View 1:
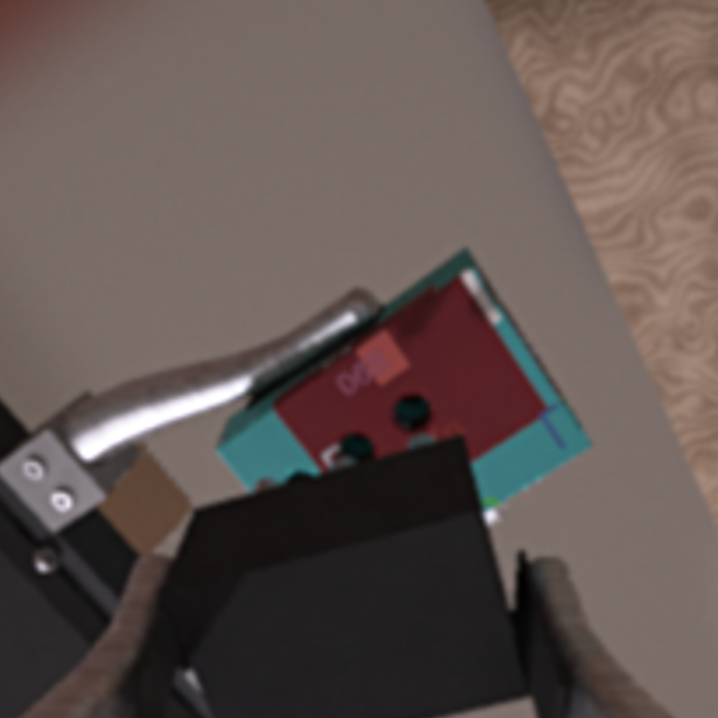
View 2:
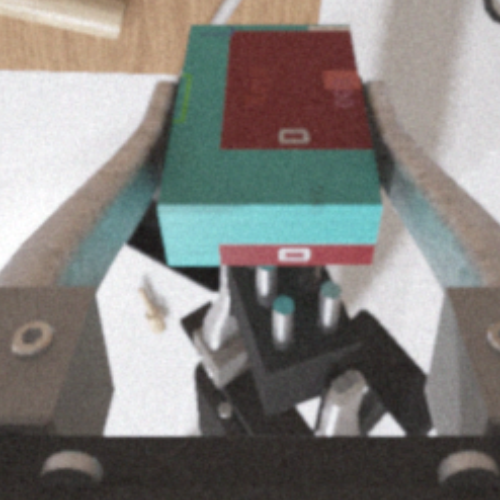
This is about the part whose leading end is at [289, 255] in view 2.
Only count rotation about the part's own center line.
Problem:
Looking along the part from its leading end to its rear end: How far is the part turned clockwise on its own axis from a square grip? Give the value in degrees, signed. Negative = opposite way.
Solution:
17

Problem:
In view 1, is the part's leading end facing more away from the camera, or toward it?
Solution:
Away

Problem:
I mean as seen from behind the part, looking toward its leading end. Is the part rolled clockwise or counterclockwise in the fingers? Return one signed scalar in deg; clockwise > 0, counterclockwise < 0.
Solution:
-17

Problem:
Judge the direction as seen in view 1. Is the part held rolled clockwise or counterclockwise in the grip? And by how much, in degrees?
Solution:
17 deg counterclockwise

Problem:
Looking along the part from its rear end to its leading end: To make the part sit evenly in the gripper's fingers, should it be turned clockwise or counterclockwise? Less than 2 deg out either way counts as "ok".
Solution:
Clockwise
